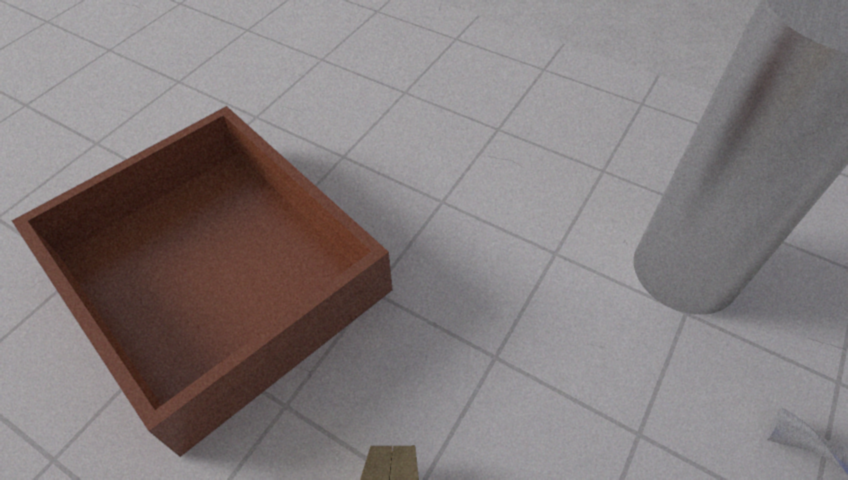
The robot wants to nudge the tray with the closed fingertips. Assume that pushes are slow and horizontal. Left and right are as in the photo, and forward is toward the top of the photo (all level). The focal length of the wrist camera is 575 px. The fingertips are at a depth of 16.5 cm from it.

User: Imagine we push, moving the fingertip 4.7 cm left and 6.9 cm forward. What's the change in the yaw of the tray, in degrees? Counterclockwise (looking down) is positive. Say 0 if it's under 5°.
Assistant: 14

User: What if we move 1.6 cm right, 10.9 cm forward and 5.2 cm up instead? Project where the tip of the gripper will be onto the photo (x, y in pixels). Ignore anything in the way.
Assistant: [445, 74]
